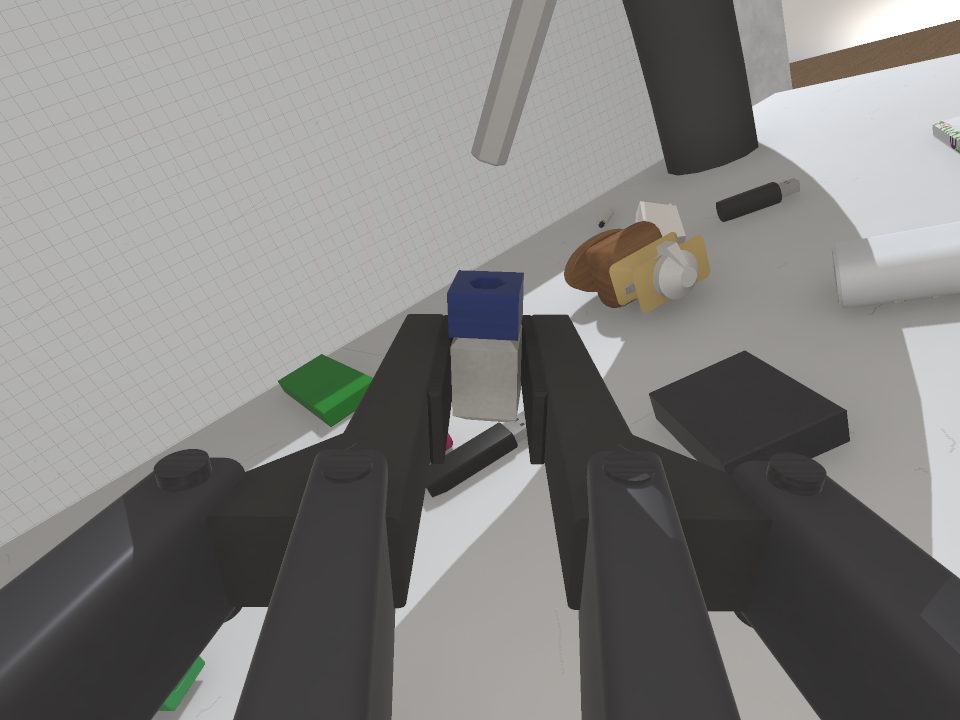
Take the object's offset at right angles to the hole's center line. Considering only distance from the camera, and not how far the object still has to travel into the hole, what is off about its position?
It is too far from the camera
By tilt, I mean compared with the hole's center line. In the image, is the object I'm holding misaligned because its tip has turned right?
No
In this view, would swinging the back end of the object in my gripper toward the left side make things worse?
No
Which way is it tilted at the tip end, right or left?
left
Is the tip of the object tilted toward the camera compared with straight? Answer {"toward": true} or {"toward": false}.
{"toward": false}
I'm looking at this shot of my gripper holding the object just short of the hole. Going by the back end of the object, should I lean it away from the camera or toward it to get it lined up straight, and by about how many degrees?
Away from the camera, 3.4°
